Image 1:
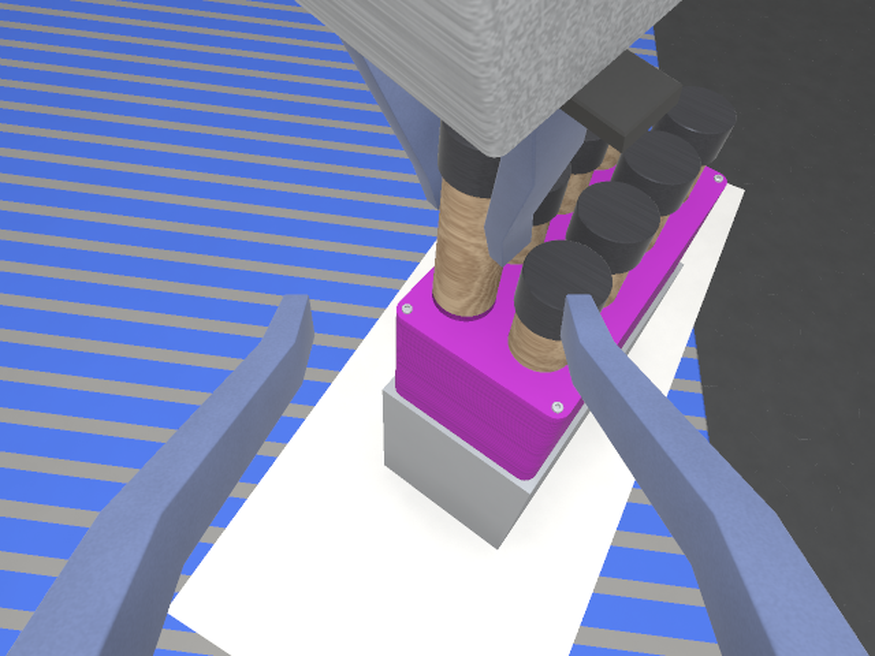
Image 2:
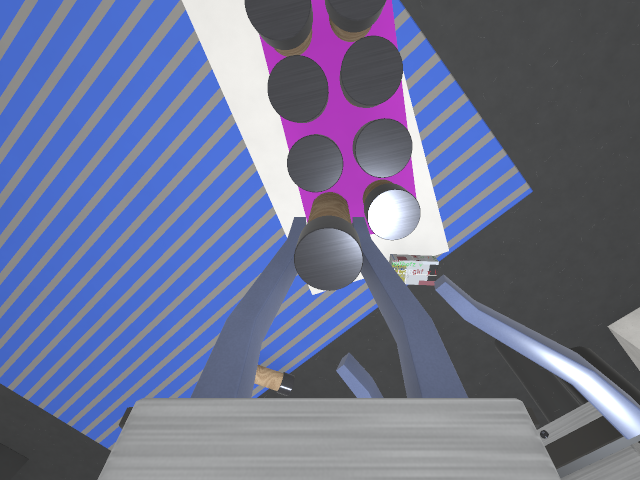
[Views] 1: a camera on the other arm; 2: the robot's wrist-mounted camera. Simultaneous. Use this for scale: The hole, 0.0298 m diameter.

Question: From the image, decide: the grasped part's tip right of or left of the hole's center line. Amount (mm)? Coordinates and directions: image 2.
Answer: left, 0.1 mm

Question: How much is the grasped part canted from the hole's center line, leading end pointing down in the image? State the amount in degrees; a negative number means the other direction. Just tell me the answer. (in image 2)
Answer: 0.2

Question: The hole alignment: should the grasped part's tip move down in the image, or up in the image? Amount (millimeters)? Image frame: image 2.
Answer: 0.0 mm
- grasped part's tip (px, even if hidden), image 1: (464, 292)
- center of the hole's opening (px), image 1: (464, 294)
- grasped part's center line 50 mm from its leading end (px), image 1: (476, 216)
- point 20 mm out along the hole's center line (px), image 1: (468, 267)
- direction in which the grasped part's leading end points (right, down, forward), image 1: [-0.06, 0.54, 0.84]
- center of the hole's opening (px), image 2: (330, 209)
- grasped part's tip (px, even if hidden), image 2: (330, 209)
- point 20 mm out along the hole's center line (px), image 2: (330, 215)
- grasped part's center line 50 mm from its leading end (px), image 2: (329, 229)
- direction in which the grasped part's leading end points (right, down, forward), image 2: [0.01, -0.33, 0.94]
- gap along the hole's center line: 1.8 mm
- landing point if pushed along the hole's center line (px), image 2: (330, 209)
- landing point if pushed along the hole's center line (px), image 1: (463, 294)
